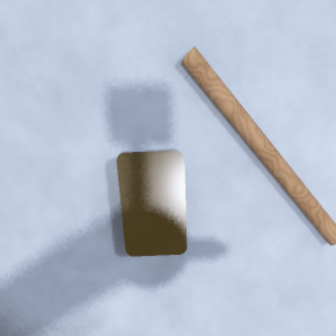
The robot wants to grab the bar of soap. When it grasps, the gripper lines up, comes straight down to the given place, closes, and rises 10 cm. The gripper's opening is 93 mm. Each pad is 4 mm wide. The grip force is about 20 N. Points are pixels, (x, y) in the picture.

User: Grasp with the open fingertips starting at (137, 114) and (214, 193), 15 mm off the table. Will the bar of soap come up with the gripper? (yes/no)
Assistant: no
